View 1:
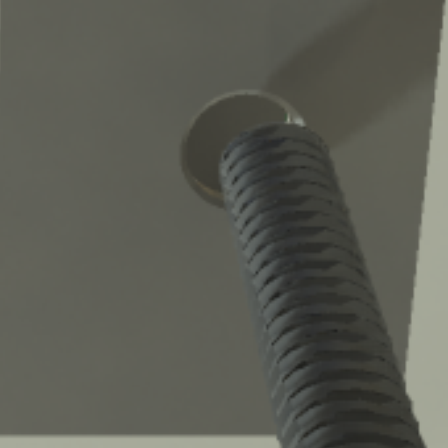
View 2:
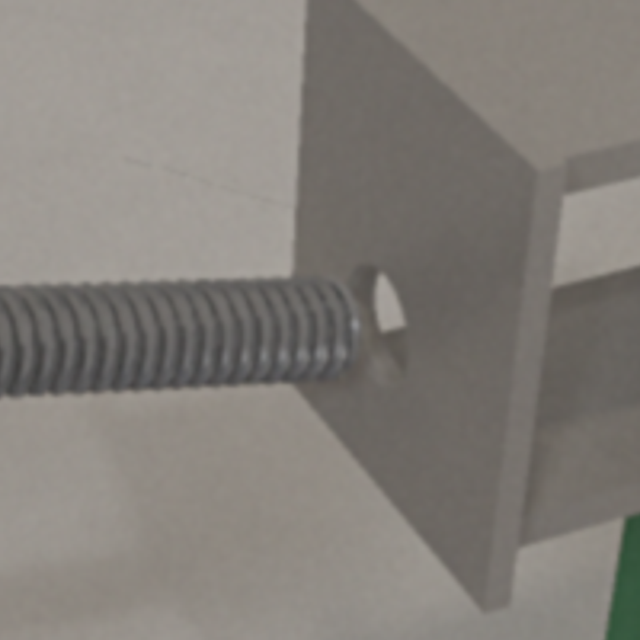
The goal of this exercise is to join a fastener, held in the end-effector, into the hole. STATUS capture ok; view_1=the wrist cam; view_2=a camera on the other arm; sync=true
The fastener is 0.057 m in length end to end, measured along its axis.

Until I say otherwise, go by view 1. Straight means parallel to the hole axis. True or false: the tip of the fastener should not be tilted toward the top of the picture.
True

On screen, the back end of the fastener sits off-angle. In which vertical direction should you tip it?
Up

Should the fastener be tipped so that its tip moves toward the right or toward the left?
Its tip should move toward the left.

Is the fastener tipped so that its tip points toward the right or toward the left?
Its tip points toward the right.

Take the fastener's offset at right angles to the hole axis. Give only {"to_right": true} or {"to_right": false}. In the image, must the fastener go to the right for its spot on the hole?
{"to_right": false}

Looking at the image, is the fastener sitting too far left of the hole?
No

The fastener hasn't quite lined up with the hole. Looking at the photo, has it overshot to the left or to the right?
It has overshot to the right.
